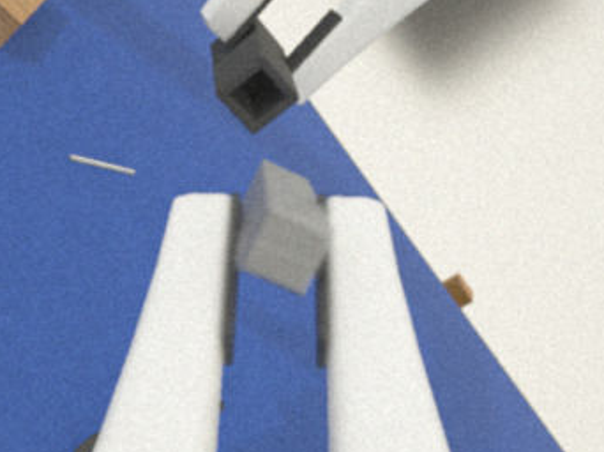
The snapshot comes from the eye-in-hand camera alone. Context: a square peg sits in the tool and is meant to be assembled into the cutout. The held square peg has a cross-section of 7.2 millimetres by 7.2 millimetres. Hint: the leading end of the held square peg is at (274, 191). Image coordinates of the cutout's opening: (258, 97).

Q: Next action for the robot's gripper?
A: Tilt the square peg's back end 24° to the far side, pivoting on its tip. Turn it 25° clockwise, as seen from its back end. Move the square peg 1 mm right and 3 mm to the far side. Then guide it straight in.

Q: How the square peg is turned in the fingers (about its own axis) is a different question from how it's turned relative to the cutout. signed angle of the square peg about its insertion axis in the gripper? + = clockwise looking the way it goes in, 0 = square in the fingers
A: +24°
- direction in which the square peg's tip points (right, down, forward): [-0.03, -0.25, 0.97]
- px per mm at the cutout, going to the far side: 4.9
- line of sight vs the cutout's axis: 26°
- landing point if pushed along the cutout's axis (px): (252, 85)
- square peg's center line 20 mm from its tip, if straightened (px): (292, 280)
